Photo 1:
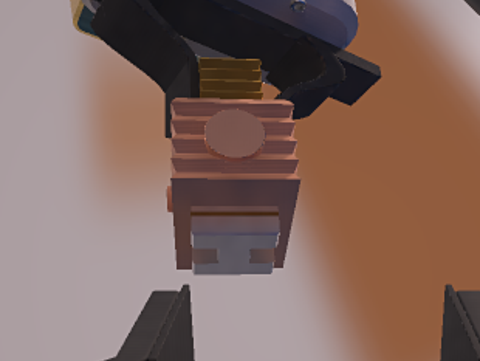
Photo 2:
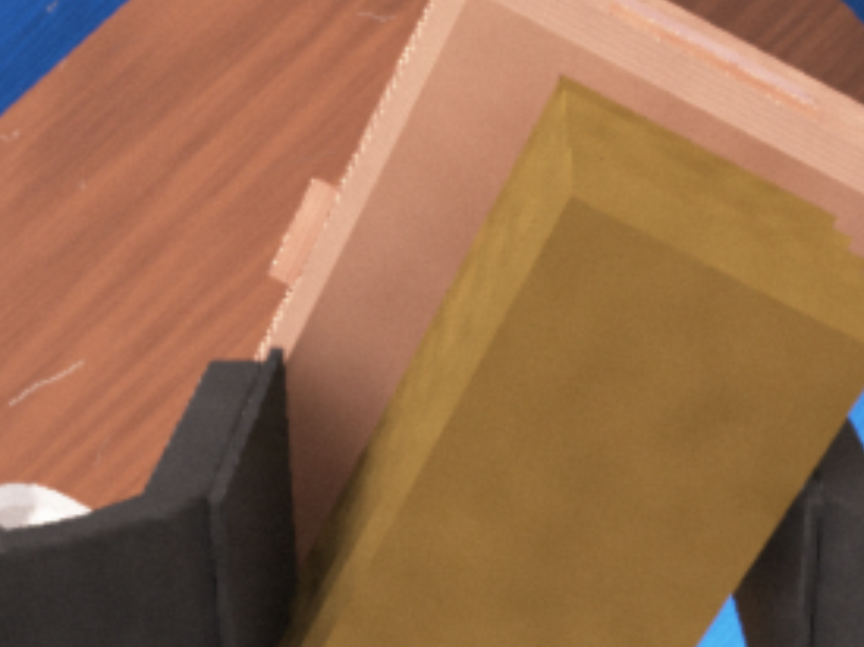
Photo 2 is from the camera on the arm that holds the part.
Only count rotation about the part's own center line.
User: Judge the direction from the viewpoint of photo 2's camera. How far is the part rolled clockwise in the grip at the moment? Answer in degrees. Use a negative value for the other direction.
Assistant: +27
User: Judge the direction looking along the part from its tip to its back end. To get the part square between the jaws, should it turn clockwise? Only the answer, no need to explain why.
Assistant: Yes
